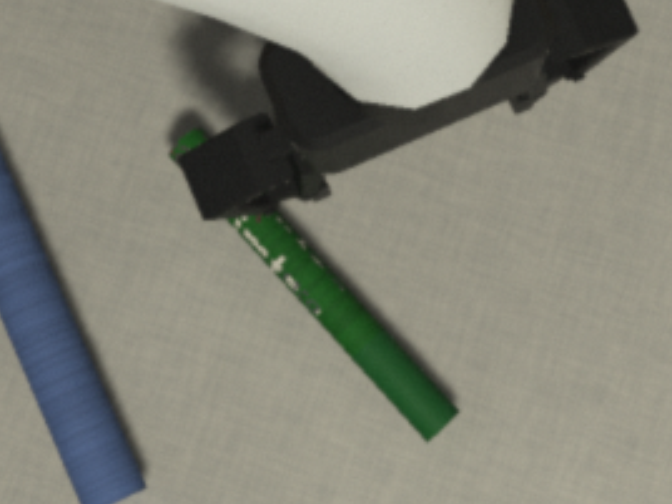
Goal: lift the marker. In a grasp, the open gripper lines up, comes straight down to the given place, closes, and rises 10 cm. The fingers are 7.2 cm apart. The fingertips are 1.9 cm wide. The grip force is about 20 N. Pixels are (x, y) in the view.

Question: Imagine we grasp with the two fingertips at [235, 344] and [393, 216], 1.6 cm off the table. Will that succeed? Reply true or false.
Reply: false
